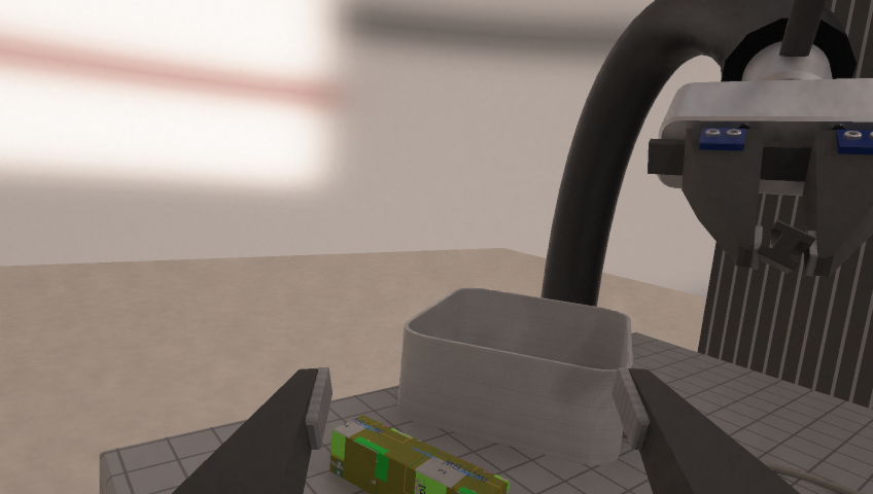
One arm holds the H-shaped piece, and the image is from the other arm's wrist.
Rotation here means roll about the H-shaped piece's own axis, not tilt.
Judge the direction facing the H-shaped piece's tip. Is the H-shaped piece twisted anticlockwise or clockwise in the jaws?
clockwise

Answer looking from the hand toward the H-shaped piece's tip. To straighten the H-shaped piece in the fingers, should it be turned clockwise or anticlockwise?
clockwise

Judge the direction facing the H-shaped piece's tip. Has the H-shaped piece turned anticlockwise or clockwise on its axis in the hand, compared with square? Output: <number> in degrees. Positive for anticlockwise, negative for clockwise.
-23

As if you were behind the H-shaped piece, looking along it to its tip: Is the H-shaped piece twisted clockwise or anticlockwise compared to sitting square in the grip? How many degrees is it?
anticlockwise, 23 degrees
